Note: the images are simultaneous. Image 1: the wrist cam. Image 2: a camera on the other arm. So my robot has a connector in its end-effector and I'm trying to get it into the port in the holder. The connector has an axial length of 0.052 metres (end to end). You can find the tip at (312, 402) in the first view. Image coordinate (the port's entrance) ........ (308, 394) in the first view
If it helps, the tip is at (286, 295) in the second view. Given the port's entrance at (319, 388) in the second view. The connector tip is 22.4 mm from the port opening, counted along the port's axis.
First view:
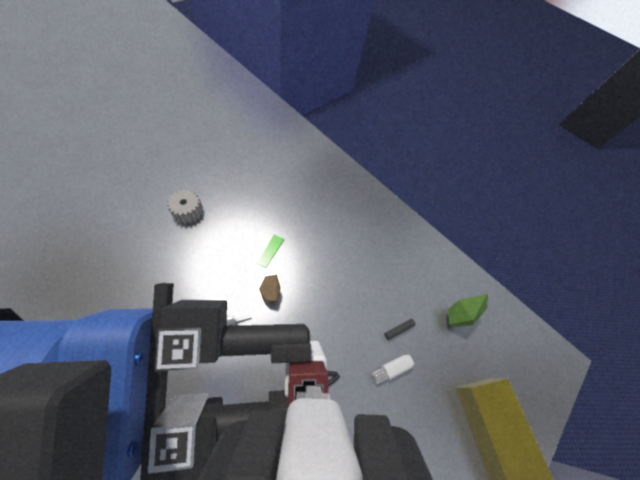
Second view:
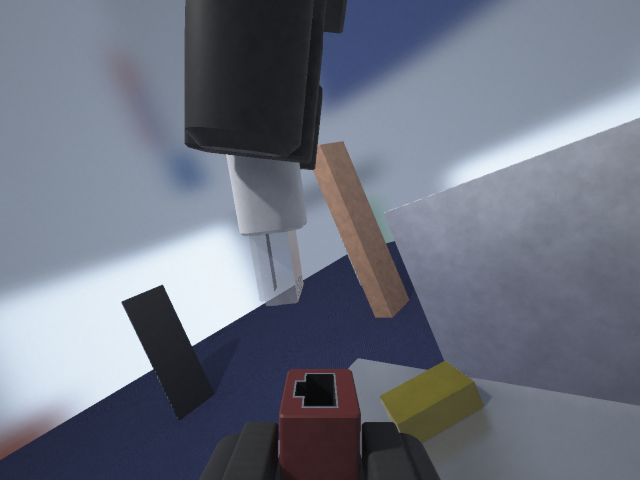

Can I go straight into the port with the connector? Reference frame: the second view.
Not yet. Tilt the connector's back end 8 degrees right and 3 degrees to the far side, pivoting on its tip. Twist it 2 degrees counterclockwise, as seen from its back end. Move the connector 7 mm right. Then slide it straight in.
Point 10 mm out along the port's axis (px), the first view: (310, 406)
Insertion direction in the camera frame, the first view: [-0.12, 0.08, 0.99]
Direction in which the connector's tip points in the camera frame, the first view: [-0.05, 0.21, 0.98]
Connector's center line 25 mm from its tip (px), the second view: (269, 182)
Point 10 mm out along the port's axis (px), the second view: (319, 347)
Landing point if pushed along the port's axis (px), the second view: (287, 389)
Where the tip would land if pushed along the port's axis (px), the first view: (308, 376)
